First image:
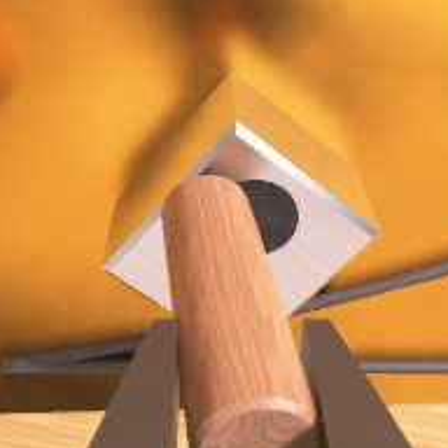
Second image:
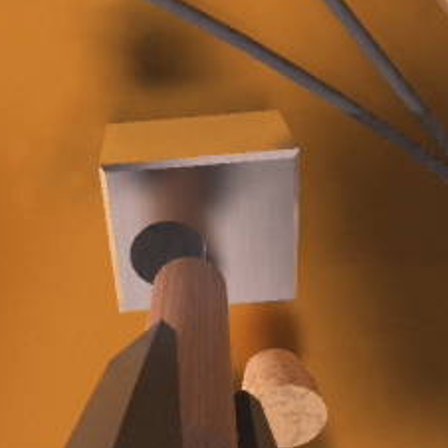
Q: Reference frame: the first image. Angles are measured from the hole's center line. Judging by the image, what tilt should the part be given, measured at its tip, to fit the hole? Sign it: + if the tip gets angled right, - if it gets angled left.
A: 7°

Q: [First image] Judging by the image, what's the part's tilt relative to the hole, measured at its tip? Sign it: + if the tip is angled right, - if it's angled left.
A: -7°

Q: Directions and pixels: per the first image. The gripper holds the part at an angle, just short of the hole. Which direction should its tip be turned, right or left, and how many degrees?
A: Right, 7 degrees

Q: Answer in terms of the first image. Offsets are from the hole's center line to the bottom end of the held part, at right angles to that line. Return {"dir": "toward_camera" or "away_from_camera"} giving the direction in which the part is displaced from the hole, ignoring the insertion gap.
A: {"dir": "toward_camera"}

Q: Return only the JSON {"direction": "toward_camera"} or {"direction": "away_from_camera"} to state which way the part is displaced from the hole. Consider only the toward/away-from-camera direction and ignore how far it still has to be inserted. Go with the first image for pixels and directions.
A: {"direction": "toward_camera"}

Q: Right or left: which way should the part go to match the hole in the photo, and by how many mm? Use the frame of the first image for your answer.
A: Right, 11.9 mm

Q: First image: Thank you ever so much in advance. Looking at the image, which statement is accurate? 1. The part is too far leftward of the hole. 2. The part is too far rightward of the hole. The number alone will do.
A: 1
